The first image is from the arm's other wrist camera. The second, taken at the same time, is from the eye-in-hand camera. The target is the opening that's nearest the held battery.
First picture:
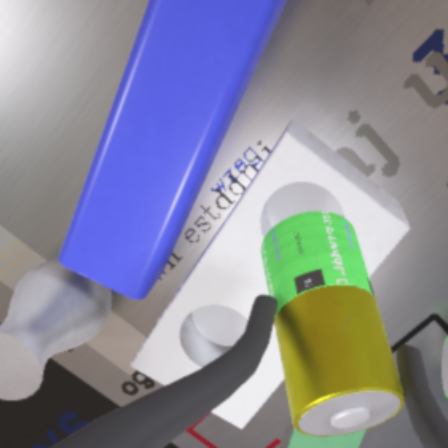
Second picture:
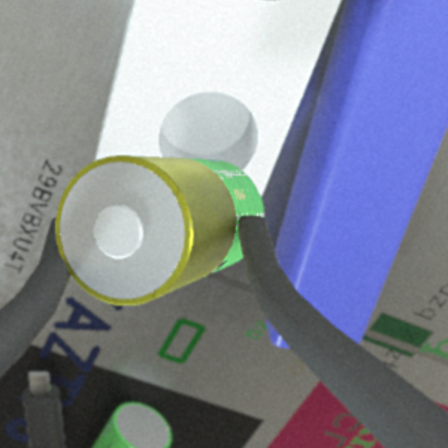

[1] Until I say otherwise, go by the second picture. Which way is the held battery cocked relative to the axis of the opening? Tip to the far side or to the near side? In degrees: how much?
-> Far side, 29°
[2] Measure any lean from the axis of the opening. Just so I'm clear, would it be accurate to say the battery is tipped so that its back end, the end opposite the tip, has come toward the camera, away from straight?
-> Yes
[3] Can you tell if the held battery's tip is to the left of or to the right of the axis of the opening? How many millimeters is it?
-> Left, 2 mm
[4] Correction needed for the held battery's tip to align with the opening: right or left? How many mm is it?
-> Right, 2 mm
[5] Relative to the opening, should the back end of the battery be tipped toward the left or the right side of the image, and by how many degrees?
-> Toward the right side, 18 degrees
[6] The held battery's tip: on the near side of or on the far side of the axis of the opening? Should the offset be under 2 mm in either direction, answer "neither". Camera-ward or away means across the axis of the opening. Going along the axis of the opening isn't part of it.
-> Far side
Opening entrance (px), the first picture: [303, 225]
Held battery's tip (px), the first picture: [308, 244]
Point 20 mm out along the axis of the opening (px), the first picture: [299, 245]
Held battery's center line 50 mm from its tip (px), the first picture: [350, 415]
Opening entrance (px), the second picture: [208, 139]
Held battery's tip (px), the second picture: [210, 214]
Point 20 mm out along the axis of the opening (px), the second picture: [213, 171]
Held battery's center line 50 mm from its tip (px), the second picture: [119, 231]
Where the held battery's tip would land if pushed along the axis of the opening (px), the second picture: [203, 157]
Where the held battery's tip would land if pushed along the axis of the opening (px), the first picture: [312, 211]
